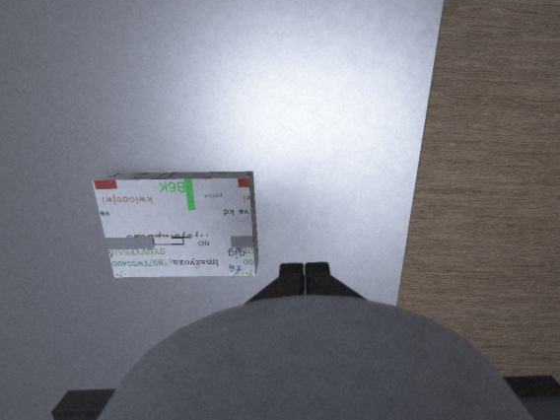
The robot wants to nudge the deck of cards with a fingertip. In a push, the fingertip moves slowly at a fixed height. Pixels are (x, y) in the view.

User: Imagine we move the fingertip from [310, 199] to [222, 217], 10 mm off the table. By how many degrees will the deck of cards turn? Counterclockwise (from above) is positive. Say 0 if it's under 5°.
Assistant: 0

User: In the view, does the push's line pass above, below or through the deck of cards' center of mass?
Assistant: Through it

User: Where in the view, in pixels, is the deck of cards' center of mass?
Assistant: [183, 224]
